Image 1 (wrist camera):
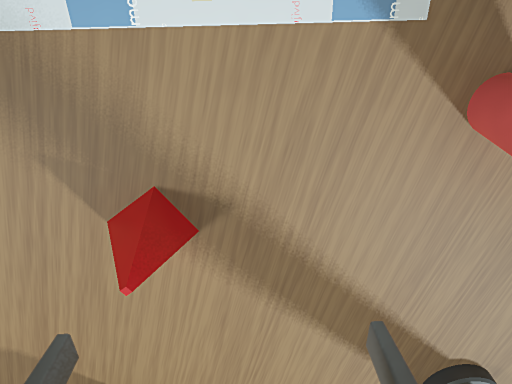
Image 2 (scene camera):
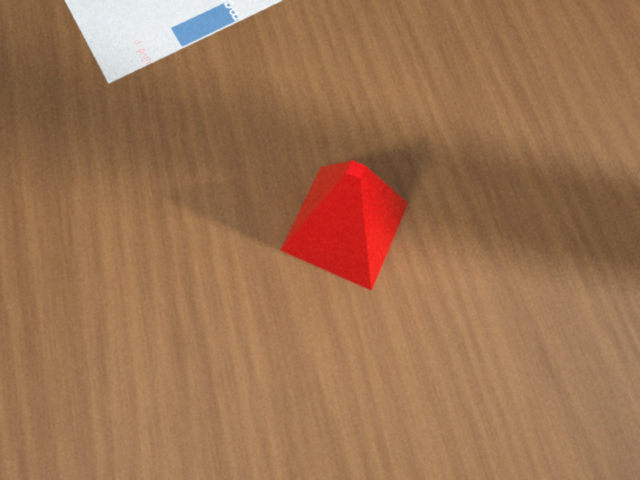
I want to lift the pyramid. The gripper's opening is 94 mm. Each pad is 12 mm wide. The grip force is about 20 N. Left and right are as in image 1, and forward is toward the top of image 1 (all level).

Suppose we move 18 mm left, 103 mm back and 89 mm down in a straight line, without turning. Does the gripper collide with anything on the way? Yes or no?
No
